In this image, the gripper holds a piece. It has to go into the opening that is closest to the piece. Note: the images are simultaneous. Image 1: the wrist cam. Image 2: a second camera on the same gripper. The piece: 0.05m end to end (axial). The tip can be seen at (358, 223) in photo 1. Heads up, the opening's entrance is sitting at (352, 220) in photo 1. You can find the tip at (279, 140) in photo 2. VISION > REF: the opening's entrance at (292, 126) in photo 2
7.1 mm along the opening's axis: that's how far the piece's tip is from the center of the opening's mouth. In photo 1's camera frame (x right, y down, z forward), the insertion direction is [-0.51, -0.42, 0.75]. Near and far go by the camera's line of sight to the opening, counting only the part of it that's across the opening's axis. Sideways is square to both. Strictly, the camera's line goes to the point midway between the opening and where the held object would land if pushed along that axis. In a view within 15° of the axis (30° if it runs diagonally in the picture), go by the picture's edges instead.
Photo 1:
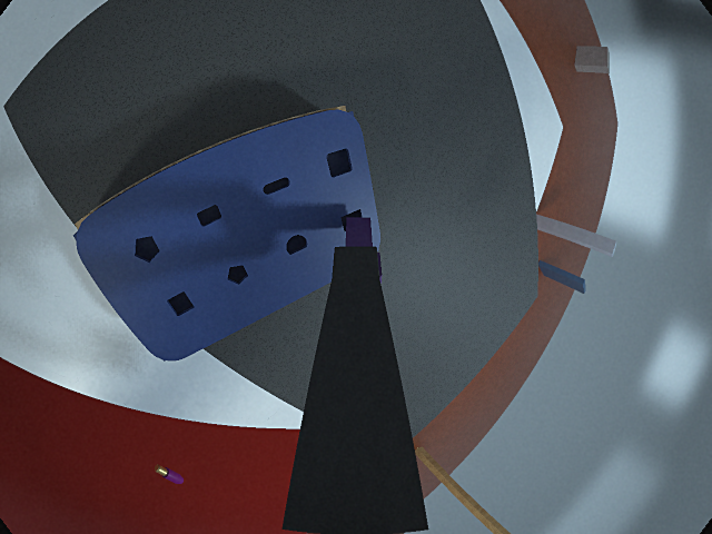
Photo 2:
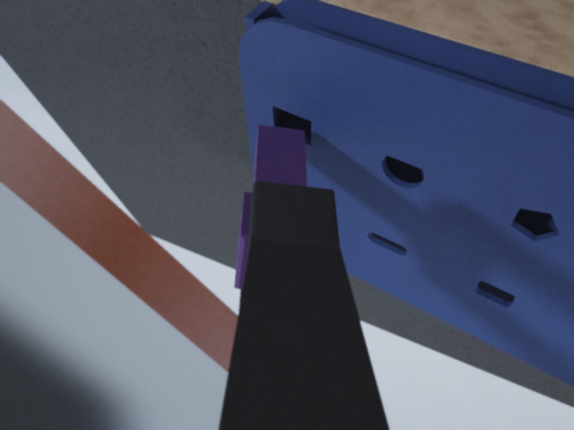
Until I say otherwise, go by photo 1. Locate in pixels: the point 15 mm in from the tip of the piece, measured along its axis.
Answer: (358, 240)

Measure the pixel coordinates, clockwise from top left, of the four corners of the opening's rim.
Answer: (340, 217), (360, 208), (363, 223), (344, 231)

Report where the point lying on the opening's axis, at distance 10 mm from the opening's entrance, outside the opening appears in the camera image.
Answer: (361, 225)

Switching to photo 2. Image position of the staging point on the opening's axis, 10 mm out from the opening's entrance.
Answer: (273, 146)

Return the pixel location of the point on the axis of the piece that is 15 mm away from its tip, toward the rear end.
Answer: (279, 171)

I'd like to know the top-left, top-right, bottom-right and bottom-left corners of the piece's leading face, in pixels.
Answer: (260, 125), (302, 130), (297, 154), (257, 149)

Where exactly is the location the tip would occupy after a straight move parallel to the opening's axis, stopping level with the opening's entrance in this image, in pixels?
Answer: (292, 126)

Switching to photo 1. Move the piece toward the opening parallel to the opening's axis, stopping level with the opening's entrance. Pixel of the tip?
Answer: (352, 220)

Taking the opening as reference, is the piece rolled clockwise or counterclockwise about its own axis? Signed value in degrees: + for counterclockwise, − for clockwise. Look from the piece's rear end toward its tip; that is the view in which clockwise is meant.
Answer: -8

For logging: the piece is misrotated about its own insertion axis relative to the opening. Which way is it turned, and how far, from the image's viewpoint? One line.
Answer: clockwise 8 degrees

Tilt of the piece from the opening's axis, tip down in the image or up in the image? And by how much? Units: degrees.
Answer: up, 30°

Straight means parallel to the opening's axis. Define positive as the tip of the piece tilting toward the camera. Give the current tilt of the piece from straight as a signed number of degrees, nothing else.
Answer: -17
